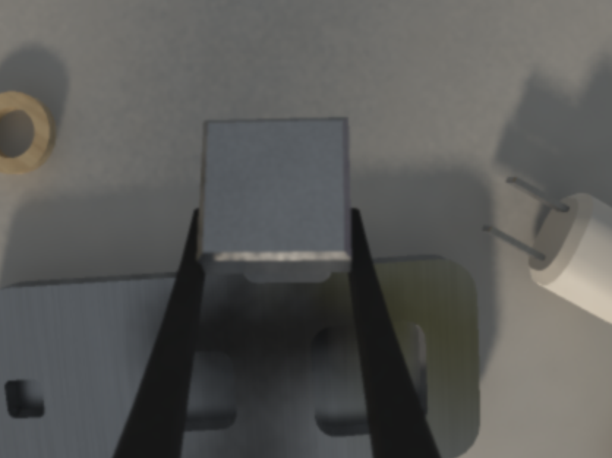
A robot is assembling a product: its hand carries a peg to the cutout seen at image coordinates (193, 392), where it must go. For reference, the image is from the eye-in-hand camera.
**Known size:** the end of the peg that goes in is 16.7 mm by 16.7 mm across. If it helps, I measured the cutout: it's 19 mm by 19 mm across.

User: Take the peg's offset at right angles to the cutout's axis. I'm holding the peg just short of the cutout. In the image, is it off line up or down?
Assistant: up
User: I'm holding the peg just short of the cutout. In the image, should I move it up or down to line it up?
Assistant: down
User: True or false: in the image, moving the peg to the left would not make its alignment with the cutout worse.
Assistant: True
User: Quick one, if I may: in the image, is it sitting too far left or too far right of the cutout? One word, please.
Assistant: right
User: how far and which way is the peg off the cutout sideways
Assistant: 20.9 mm right
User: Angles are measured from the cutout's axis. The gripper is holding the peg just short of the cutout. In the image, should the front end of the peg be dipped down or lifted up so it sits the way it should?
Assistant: up
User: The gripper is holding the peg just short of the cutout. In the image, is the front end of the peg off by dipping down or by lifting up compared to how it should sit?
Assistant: down
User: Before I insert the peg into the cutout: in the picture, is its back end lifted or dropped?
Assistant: Lifted
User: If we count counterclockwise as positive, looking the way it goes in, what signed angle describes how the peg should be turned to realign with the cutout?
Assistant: 3.9°
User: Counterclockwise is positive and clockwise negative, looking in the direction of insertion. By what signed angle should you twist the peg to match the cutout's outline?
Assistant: +3.9°
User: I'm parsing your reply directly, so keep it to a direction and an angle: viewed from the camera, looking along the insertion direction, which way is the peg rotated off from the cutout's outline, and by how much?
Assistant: clockwise 3.9°
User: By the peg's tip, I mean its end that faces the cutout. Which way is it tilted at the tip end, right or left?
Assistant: right
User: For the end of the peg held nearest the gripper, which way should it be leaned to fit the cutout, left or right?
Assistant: right
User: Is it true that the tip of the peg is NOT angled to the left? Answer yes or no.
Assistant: yes
